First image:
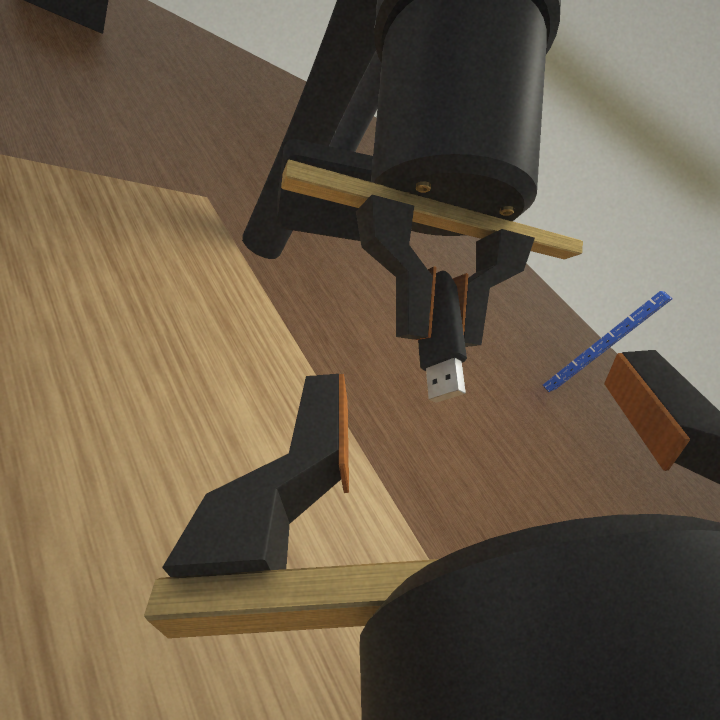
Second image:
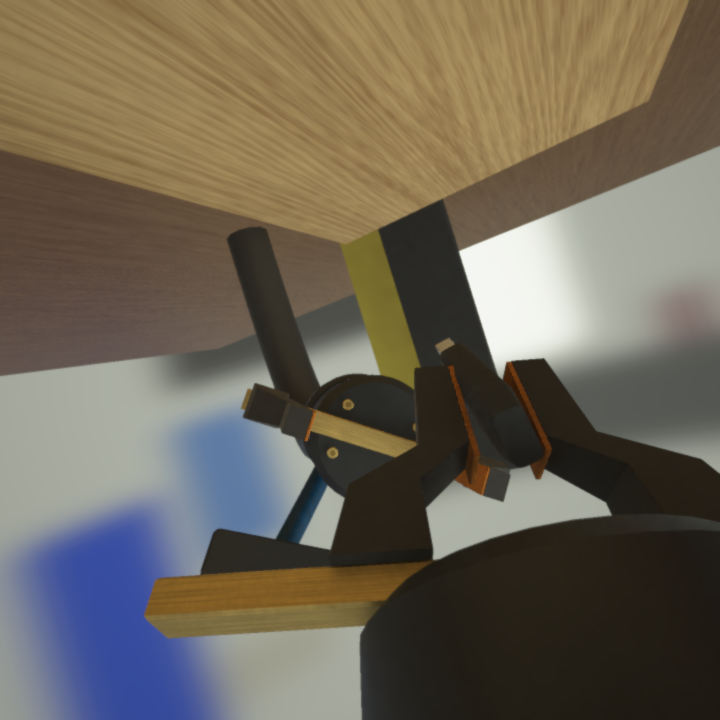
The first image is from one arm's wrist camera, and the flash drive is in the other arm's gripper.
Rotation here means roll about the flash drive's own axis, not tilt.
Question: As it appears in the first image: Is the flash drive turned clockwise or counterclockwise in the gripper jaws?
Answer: clockwise
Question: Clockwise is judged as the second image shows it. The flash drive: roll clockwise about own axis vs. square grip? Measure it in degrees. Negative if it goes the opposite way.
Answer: -25
